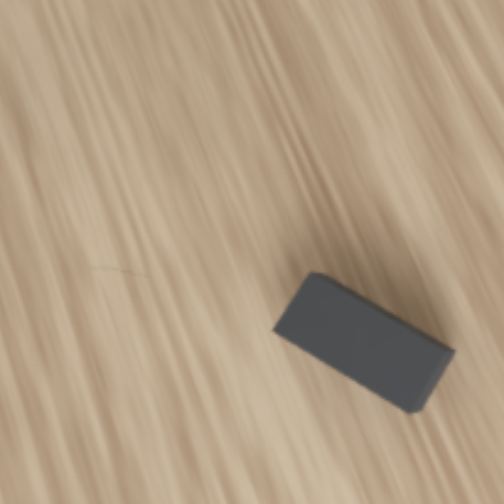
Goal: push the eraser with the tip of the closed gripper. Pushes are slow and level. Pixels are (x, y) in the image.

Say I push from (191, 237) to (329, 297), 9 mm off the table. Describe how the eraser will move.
It slides, and turns clockwise by about 5° (seen from above).
